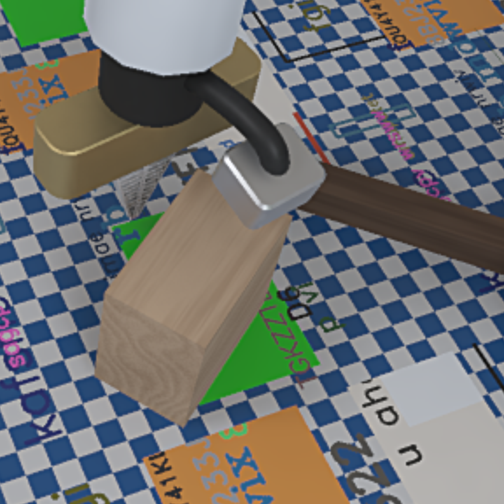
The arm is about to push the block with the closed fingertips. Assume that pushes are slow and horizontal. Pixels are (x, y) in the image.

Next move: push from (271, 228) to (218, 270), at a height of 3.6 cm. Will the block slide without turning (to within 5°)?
Yes
